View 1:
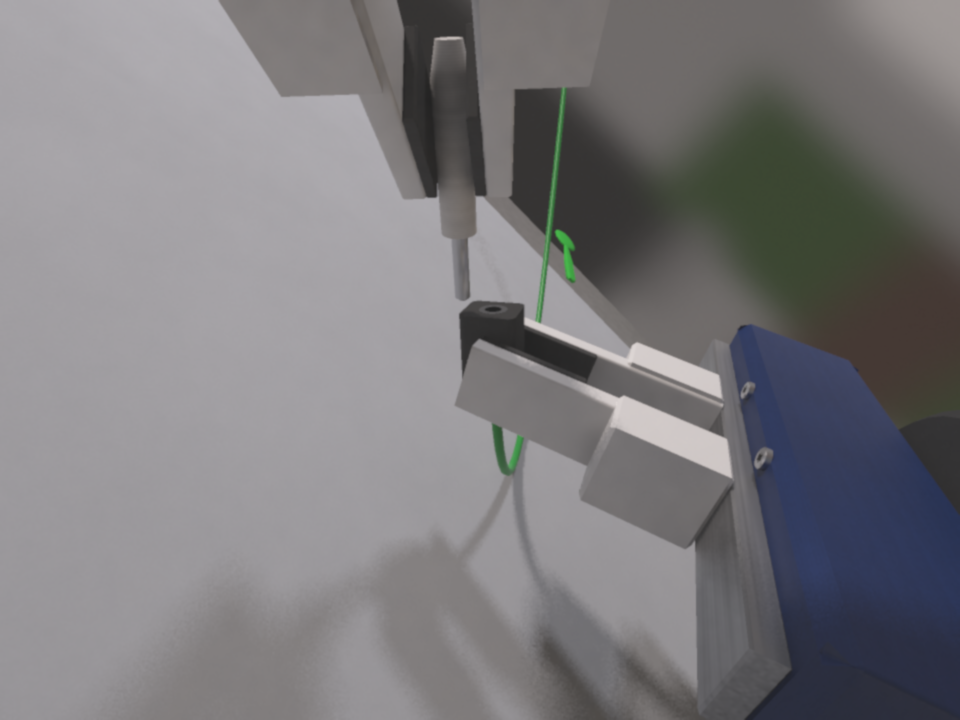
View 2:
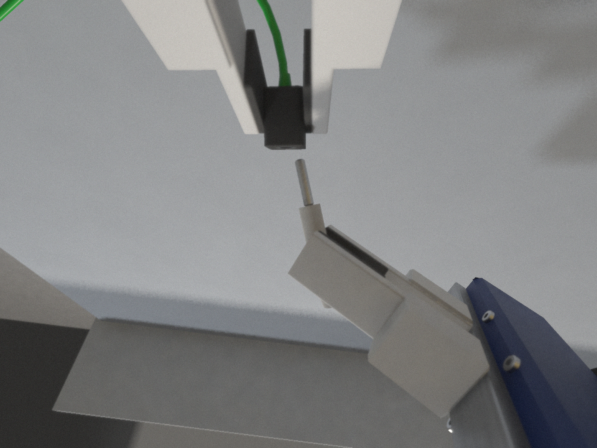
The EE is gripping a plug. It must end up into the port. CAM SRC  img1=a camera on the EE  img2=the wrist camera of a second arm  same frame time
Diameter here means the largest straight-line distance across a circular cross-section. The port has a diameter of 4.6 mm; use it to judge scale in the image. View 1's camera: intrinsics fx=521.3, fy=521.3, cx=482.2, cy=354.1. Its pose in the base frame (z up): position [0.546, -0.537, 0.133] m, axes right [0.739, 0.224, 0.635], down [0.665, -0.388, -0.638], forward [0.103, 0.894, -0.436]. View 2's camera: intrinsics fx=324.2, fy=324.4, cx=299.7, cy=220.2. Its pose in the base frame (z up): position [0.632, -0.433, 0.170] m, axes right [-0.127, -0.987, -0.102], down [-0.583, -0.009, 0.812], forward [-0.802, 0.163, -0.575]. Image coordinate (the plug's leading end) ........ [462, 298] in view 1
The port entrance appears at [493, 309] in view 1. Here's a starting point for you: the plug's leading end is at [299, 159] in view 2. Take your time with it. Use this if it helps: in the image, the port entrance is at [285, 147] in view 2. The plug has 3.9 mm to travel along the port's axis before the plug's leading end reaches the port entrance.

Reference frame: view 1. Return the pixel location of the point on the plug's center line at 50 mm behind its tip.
[451, 82]
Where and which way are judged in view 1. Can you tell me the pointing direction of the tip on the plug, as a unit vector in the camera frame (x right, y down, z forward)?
[0.03, 0.81, 0.58]
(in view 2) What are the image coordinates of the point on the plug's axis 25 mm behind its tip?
[313, 223]
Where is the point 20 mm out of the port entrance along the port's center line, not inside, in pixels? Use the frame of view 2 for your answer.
[286, 203]
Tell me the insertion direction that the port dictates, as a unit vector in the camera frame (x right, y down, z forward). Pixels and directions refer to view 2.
[-0.01, -0.99, -0.12]
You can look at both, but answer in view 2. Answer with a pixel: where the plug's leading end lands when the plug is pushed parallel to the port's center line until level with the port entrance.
[299, 149]
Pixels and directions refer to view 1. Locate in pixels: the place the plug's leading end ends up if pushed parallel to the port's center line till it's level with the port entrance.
[463, 312]
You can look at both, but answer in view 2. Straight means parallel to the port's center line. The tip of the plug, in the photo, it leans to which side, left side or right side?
left
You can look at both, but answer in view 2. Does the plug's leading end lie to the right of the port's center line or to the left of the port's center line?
right
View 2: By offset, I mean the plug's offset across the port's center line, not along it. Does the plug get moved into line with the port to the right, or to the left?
left
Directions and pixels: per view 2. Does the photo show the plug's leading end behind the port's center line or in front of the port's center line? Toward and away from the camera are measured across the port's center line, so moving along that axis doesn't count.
behind
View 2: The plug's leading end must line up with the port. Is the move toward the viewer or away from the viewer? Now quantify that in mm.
toward, 6.4 mm
